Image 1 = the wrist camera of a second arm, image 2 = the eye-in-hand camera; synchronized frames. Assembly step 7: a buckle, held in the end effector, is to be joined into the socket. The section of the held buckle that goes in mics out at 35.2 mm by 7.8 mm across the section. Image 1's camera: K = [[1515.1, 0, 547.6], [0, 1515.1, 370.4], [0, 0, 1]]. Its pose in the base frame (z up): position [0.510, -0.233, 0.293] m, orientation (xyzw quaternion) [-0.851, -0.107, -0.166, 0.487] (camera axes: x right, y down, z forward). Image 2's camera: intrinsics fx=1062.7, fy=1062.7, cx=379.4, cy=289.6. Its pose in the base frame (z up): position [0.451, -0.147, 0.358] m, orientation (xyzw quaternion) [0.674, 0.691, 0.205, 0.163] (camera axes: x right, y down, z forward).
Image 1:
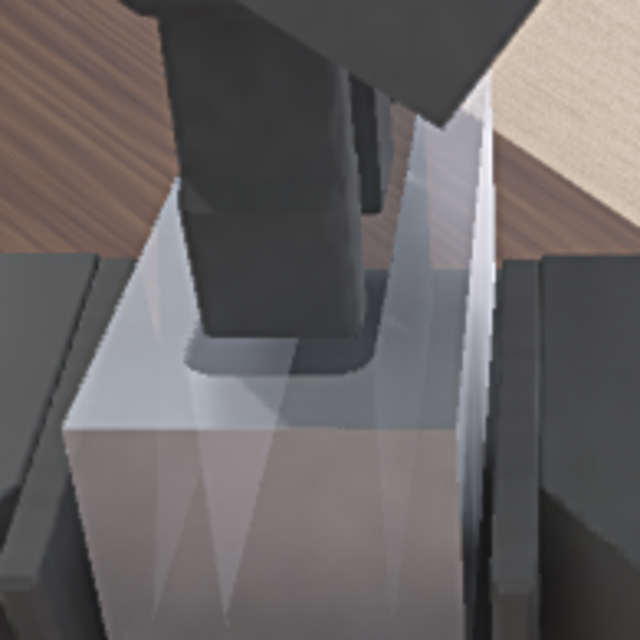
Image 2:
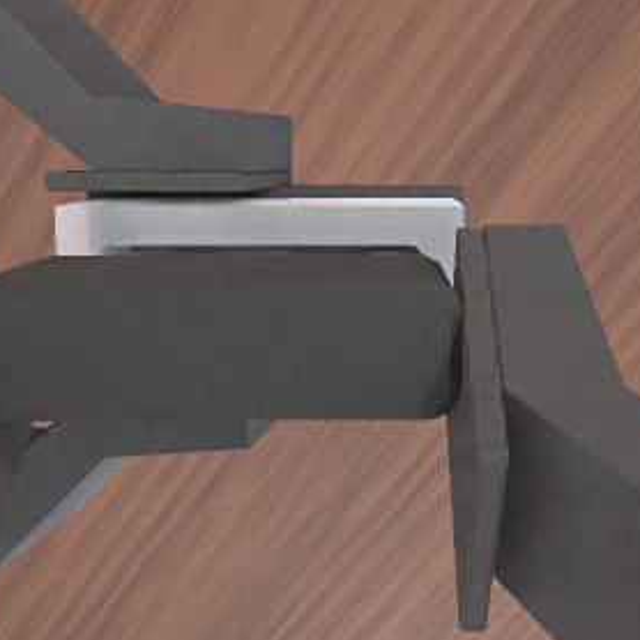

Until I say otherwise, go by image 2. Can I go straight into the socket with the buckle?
Yes. It's lined up and straight, so guide it straight in.
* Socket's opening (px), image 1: (321, 199)
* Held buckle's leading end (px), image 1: (321, 190)
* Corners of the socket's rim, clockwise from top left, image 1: (287, 75), (424, 75), (370, 376), (176, 375)
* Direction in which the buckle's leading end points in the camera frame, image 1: [0.00, 0.83, 0.55]
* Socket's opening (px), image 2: (260, 286)
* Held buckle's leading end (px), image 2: (260, 287)
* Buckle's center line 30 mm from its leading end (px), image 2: (220, 333)
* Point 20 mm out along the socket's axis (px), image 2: (237, 314)
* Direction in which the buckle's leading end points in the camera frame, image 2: [0.00, -0.13, 0.99]
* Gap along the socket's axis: 0.6 mm
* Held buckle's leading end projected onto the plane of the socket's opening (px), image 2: (260, 286)
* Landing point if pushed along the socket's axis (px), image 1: (321, 199)
